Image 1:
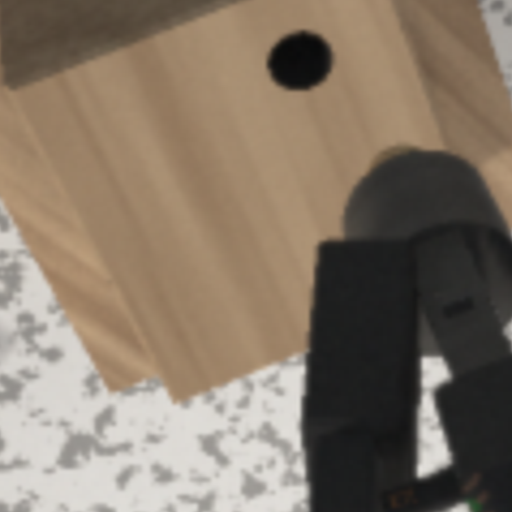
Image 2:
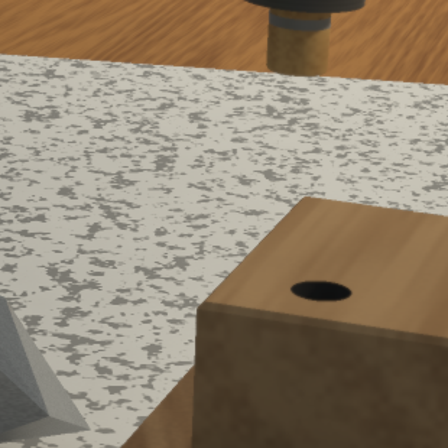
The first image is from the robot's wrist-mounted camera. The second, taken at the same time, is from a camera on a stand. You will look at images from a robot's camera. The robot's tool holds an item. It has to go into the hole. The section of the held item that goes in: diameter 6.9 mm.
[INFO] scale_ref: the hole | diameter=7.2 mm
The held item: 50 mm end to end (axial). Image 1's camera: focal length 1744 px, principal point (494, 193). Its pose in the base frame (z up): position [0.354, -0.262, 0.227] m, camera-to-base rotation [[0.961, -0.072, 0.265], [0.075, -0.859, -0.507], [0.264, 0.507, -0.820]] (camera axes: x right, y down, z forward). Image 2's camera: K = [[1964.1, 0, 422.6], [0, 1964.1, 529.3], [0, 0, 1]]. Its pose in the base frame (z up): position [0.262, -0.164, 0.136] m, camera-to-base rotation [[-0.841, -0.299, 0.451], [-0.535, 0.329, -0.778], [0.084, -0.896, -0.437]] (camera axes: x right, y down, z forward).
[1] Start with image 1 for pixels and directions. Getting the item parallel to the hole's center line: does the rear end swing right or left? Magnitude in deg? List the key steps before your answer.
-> Leading end at (399, 174)
30 mm back along its center line: (477, 355)
If it were straight, that would be at (479, 354)
The difference has a component of 2.4 px left
At about 12.11 px/mm, that's 2.4 / 12.11 = 0.2 mm
Its rear end leans asin(0.2 / 30) = 0° that way
So: 0 deg

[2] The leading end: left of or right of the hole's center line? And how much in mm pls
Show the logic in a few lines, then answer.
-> Leading end at (399, 174), hole at (300, 61)
Gap along the axis ≈ 25.0 mm
Pushed straight in, it lands at (349, 59)
Its miss has a component of 45.7 px right
Scale that way ≈ 9.27 px/mm
Offset = 45.7 / 9.27 = 4.9 mm
So: right, 4.9 mm

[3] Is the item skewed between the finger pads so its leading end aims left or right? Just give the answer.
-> left

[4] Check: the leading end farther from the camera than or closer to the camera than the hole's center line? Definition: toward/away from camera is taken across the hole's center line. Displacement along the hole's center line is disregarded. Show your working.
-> Image 1: leading end at (399, 174), hole at (300, 61)
Image 2: leading end at (296, 69), hole at (321, 291)
Let g be the gap along the axis, d the offset away from image 1's camera, and s the offset to the right in image 1
s ≈ 4.9 mm
In image 1 it looks 13.5 mm out along the axis: 0.47 g + 0.88 d - 0.02 s = 13.5
In image 2 it looks 24.6 mm out along the axis: 0.94 g + 0.32 d + 0.07 s = 24.6
Solving: g = 25.1 mm, d = 2.0 mm
So: farther
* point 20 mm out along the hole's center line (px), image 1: (335, 152)
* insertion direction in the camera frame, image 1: [-0.26, -0.51, 0.82]
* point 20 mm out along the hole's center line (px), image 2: (332, 123)
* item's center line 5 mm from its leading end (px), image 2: (299, 25)
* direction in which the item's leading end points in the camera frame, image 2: [-0.09, 0.89, 0.44]
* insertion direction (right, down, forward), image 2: [-0.08, 0.90, 0.44]
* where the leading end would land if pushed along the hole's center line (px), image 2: (284, 279)

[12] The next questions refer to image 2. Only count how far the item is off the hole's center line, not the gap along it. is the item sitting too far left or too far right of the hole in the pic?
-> too far left

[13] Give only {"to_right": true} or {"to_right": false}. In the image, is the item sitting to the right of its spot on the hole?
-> {"to_right": false}
